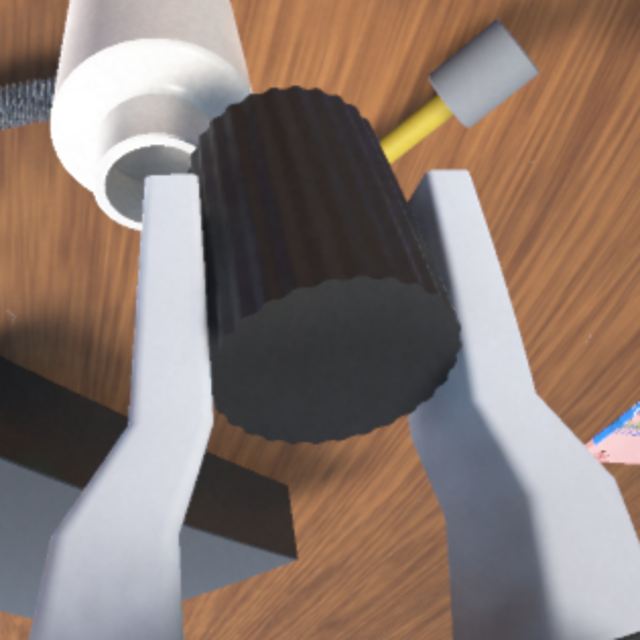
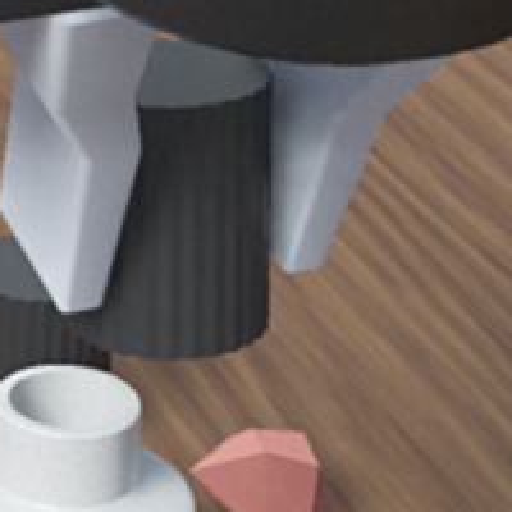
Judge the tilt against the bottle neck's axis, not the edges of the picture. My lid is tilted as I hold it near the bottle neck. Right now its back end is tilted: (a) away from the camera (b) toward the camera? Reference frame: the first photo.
b
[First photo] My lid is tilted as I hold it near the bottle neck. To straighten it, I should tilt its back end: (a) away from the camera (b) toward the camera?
a
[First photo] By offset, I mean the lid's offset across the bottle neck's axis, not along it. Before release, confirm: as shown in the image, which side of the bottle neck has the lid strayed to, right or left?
Right
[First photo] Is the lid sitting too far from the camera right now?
No
